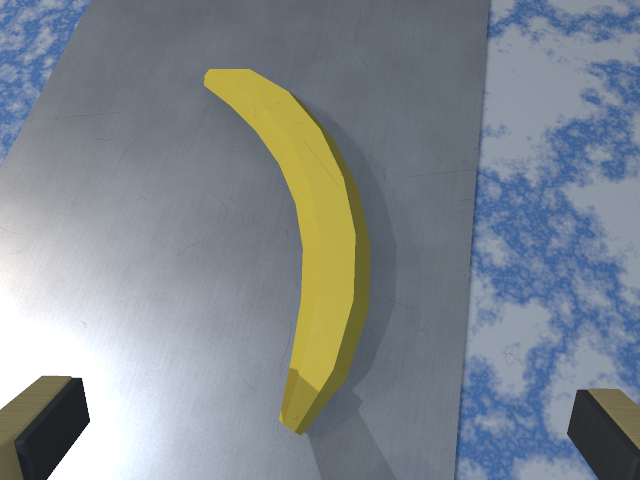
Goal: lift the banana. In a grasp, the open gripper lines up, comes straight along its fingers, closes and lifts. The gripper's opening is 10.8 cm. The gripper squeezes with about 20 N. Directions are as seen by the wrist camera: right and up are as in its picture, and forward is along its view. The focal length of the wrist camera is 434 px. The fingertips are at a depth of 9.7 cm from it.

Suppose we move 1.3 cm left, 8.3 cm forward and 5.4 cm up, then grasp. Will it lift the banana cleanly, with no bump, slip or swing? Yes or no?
Yes
